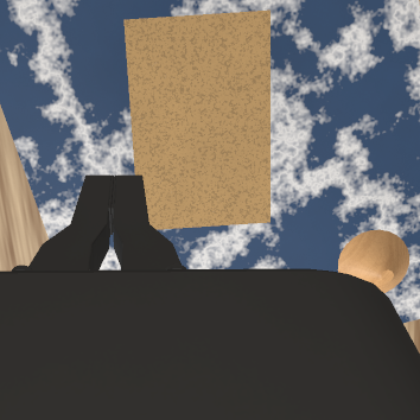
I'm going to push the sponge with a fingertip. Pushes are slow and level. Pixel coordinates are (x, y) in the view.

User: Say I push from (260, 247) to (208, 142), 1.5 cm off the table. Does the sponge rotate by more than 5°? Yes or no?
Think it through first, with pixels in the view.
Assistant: In the view, it goes mostly up.
The center of mass is at (197, 122).
The push's line passes through the center of mass.
Pushing up, through the center of mass, slides it with almost no turn.
Answer: No
